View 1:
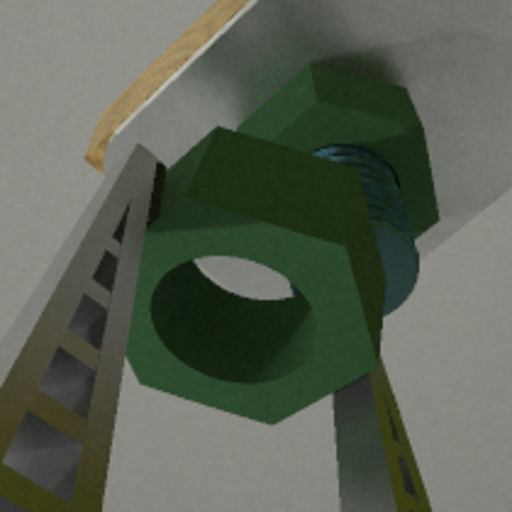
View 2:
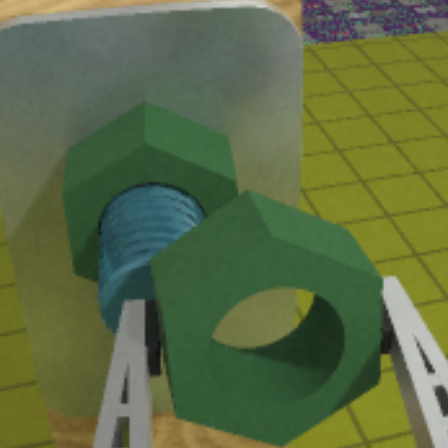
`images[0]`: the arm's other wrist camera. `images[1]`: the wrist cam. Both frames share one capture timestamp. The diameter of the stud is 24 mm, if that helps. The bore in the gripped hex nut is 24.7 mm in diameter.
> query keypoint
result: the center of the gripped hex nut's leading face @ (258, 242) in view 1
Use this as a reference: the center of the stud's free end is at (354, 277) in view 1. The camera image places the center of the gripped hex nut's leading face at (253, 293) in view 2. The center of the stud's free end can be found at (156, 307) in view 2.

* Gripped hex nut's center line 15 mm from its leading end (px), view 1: (239, 300)
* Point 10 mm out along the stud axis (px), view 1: (361, 312)
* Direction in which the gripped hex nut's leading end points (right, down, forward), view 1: [0.22, -0.44, 0.87]
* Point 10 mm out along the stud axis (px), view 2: (157, 340)
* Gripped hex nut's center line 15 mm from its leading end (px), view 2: (270, 333)
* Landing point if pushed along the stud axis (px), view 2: (251, 281)
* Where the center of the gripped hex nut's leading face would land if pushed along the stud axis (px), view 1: (257, 229)

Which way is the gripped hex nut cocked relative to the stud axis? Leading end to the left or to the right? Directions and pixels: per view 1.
Right

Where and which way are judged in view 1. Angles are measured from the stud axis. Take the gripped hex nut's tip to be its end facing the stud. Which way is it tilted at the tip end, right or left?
right

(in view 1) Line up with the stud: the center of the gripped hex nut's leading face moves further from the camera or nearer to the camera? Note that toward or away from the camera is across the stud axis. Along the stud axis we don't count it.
Further

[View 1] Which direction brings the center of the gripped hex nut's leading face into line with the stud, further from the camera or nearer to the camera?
Further
